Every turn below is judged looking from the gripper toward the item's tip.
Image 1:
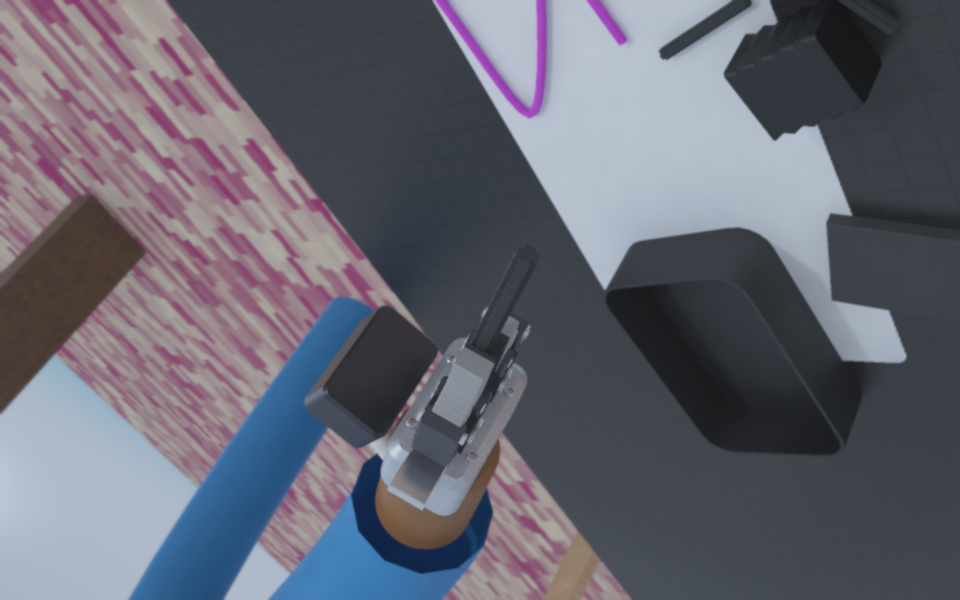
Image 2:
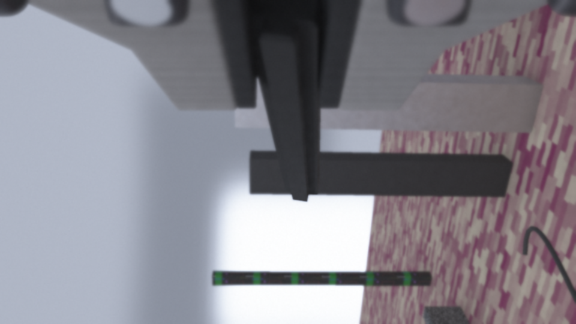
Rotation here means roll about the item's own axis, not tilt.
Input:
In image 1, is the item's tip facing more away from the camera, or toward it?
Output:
Toward

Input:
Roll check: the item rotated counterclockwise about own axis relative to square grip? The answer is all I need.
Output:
No

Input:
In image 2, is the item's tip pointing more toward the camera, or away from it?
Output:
Away
